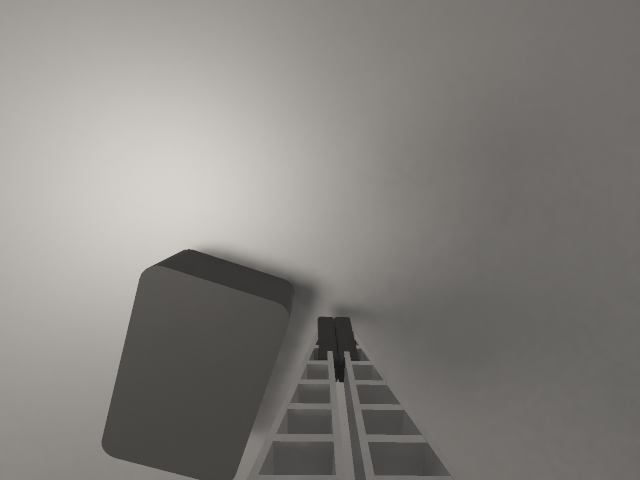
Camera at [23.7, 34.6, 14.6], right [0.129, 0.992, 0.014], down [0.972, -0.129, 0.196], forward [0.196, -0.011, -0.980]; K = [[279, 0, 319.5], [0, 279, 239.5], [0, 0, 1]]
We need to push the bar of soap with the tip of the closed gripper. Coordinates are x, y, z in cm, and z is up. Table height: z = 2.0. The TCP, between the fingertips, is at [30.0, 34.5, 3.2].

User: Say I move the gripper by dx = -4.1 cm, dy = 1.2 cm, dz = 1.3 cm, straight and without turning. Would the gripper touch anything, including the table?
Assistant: No.

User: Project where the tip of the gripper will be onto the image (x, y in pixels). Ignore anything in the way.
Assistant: [354, 239]

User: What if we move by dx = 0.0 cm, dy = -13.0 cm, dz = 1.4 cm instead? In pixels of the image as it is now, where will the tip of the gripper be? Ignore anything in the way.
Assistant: [12, 384]
